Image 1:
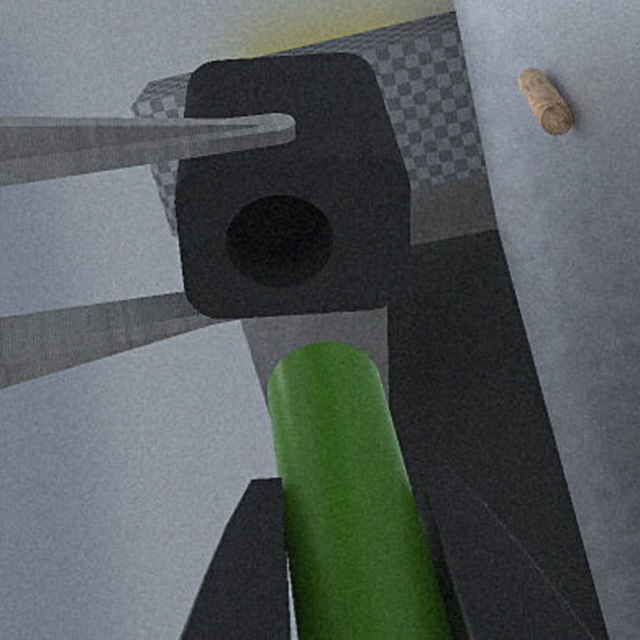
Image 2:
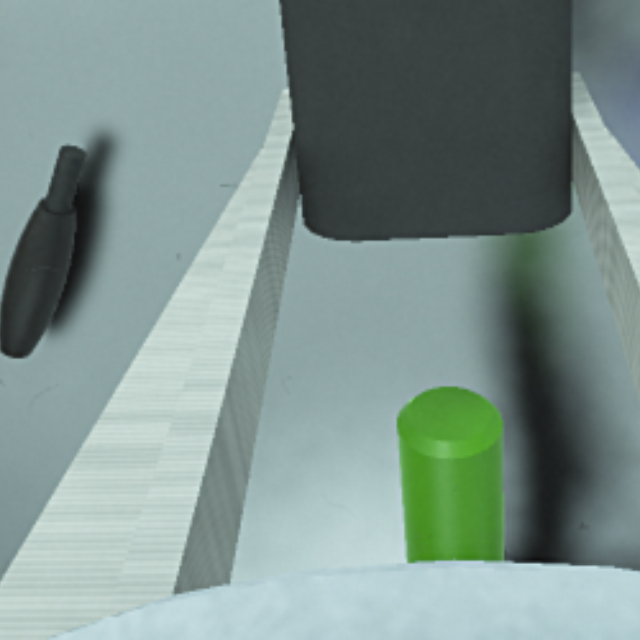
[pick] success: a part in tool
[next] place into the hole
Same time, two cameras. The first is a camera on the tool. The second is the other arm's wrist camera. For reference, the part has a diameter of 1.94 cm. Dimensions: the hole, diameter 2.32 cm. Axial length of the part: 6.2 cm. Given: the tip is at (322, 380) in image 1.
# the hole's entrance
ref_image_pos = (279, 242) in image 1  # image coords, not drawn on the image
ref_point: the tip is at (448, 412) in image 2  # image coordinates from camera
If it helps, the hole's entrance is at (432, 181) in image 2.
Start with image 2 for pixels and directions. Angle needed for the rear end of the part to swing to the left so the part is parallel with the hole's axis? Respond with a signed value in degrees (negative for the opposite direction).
-0.5

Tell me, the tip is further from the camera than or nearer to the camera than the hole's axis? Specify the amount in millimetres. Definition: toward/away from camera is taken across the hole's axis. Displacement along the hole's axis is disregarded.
further, 5.6 mm

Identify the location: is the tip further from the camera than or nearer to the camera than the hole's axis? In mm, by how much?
further, 5.6 mm

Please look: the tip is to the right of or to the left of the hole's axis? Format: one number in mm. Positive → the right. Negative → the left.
+0.6

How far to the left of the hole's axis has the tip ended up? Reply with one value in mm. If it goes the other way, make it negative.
-0.6

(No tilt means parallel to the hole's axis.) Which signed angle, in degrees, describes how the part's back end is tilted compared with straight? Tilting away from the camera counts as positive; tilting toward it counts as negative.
+3.0°
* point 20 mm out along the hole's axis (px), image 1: (283, 294)
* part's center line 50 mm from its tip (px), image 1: (371, 626)
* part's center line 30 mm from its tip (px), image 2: (454, 537)
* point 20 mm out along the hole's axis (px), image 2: (438, 292)
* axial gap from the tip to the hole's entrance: 47.9 mm
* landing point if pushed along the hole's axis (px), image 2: (435, 168)
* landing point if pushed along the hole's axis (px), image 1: (305, 238)

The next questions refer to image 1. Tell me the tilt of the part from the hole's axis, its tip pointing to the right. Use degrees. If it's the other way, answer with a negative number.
-3.0

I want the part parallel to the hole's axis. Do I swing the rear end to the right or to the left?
left

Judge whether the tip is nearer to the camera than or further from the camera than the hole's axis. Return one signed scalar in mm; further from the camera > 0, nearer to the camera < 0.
-0.4
